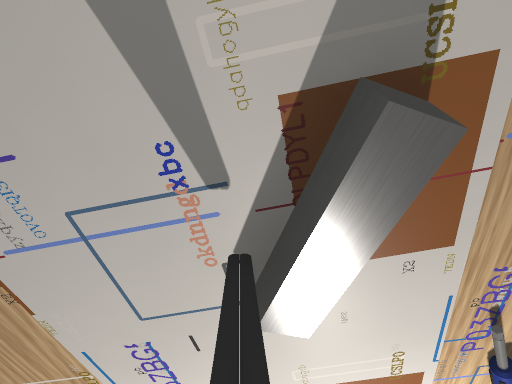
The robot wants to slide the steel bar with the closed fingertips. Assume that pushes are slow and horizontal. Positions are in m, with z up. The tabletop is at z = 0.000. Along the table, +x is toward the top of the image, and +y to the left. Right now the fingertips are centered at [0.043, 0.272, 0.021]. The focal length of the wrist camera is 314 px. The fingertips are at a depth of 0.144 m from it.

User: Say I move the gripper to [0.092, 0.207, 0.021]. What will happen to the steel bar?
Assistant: It slides, and turns clockwise by about 20° (seen from above).

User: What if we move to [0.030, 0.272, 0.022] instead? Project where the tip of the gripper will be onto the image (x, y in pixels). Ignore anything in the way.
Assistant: [240, 278]
